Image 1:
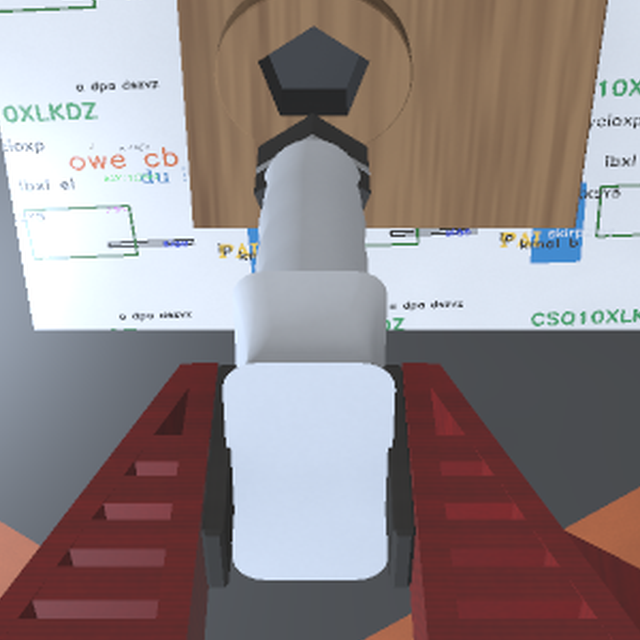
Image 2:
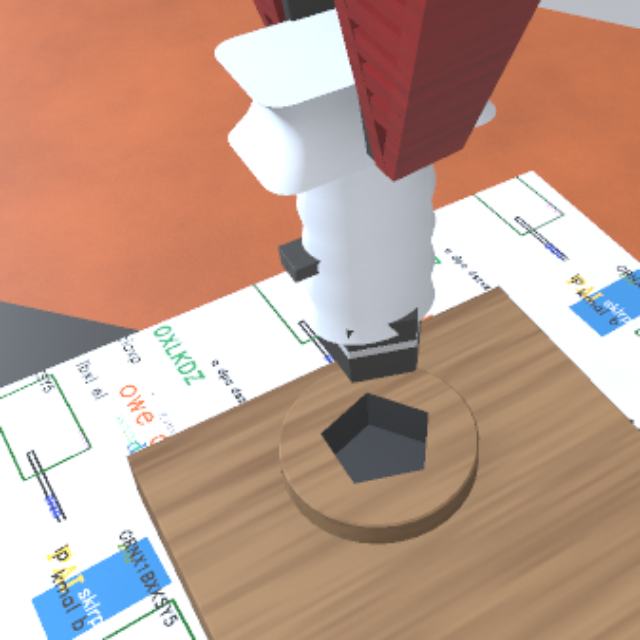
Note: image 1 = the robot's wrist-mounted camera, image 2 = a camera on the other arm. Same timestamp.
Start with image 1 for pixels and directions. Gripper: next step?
It's lined up and straight, so slide it straight in.
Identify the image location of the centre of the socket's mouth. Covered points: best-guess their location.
(313, 76)
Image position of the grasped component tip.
(312, 158)
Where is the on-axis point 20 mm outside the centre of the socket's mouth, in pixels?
(313, 135)
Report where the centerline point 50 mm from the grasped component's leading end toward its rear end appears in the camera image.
(310, 391)
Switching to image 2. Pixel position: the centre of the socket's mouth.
(378, 437)
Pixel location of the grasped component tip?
(374, 345)
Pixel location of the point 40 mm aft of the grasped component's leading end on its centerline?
(366, 168)
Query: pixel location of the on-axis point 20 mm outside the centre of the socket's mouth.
(375, 370)
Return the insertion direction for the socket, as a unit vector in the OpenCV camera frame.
[0.02, 0.75, 0.66]
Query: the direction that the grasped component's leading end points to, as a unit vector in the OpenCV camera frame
[0.02, 0.75, 0.66]
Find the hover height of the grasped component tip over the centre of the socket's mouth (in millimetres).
26.9 mm
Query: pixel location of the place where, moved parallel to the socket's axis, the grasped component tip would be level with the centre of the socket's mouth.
(378, 437)
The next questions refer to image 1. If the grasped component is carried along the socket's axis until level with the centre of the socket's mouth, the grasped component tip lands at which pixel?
(313, 76)
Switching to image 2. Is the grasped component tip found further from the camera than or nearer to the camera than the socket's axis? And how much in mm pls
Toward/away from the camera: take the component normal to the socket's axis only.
0.0 mm
